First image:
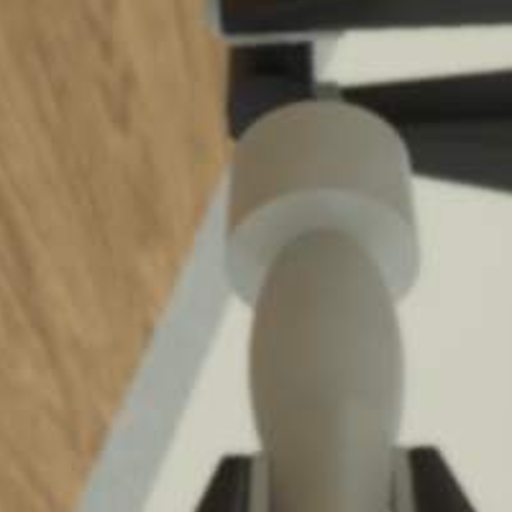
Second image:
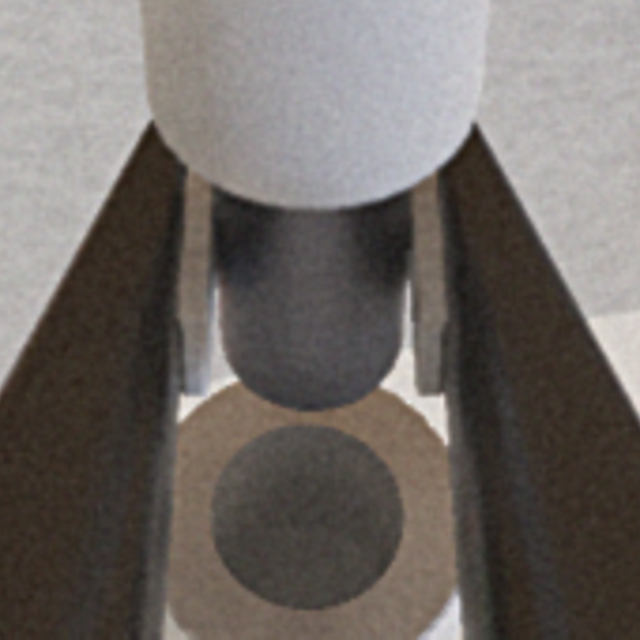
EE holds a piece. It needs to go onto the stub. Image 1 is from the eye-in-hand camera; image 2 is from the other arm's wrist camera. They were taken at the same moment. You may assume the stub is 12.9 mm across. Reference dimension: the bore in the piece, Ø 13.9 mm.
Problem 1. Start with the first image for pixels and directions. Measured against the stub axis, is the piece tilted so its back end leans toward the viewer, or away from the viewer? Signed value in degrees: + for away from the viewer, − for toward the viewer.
-1.6
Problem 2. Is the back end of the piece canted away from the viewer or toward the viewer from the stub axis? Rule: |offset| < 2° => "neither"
neither
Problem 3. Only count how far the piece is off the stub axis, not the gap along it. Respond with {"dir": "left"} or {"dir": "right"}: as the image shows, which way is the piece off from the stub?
{"dir": "right"}
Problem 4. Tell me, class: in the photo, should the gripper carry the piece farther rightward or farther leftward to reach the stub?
It should carry it farther leftward.
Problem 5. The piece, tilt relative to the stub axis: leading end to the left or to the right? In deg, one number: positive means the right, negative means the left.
1.2
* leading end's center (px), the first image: (319, 171)
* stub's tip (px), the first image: (271, 112)
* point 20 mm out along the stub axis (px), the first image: (274, 209)
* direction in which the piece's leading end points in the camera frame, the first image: [-0.05, -0.66, 0.75]
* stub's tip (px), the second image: (311, 328)
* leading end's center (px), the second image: (307, 513)
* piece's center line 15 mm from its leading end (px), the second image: (301, 612)
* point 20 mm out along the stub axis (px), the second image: (311, 483)
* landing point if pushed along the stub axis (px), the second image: (307, 407)
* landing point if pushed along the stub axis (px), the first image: (315, 109)
